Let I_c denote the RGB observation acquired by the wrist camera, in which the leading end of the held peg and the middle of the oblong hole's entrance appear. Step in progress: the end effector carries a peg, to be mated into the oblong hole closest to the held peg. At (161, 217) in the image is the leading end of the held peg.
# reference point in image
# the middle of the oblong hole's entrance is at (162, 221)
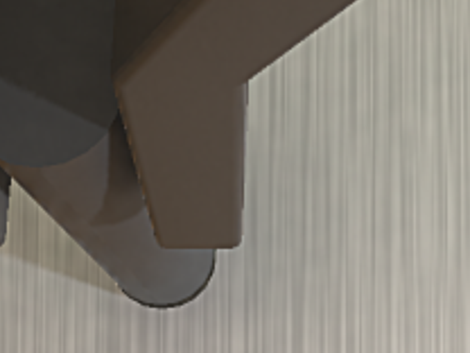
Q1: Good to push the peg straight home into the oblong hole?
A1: Yes. It's lined up and straight, so guide it straight in.
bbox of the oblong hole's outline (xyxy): [108, 136, 216, 307]
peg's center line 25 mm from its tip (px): (120, 155)
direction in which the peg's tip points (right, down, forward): [0.01, 0.07, 1.00]
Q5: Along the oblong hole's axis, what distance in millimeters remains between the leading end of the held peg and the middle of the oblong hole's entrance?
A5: Can't tell exactly from nearly end-on: roughly 0 to 9 mm. A look from the side would settle it.
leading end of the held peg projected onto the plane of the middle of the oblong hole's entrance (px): (163, 220)
